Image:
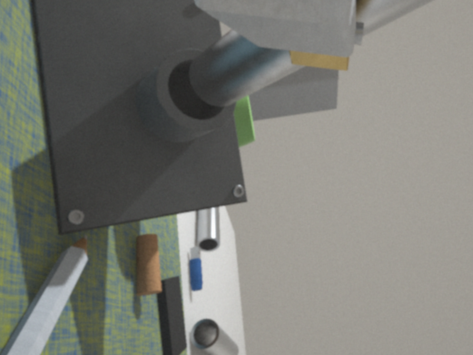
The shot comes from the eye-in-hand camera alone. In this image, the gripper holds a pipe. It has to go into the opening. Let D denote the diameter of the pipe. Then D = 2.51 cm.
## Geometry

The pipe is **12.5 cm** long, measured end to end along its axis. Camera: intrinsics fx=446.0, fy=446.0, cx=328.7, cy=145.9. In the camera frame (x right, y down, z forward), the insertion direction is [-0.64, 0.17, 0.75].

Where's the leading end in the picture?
(216, 78)
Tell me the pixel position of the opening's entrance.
(199, 89)
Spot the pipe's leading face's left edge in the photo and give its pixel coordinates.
(189, 71)
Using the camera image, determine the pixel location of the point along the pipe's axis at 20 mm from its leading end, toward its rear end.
(238, 64)
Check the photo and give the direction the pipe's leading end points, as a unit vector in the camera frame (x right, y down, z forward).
[-0.64, 0.17, 0.75]
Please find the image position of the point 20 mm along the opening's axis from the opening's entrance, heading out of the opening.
(218, 77)
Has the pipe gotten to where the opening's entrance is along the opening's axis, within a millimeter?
no
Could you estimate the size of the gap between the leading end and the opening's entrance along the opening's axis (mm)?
15.6
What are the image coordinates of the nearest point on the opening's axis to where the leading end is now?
(213, 79)
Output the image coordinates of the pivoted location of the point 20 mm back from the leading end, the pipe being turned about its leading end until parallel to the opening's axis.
(239, 64)
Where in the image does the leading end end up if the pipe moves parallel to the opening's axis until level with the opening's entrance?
(201, 88)
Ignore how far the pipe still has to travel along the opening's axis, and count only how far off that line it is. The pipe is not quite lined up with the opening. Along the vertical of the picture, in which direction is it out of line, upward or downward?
Upward
